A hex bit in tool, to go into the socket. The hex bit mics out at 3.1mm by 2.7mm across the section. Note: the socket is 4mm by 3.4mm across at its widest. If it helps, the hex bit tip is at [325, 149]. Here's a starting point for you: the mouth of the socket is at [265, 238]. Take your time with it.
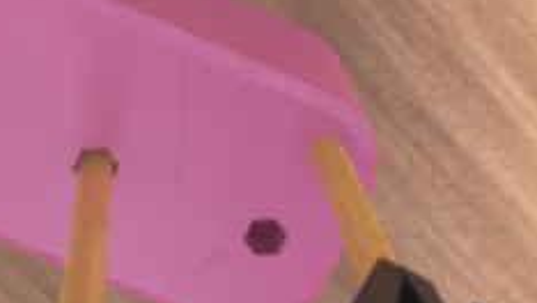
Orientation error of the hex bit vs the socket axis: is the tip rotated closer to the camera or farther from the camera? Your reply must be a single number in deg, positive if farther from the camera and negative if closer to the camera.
2
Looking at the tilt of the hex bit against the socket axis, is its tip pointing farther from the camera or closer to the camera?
farther
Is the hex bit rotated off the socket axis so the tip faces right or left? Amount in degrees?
1 degree left
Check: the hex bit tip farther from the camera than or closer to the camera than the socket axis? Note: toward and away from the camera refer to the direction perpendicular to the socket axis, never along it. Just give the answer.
closer
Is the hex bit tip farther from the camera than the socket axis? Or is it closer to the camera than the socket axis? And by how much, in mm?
6.9 mm closer
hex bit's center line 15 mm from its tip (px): [350, 207]
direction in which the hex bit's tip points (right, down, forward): [-0.01, -0.21, 0.98]
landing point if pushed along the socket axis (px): [325, 148]
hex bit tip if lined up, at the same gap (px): [265, 239]
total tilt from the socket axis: 3 degrees
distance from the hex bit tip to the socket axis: 9.9 mm
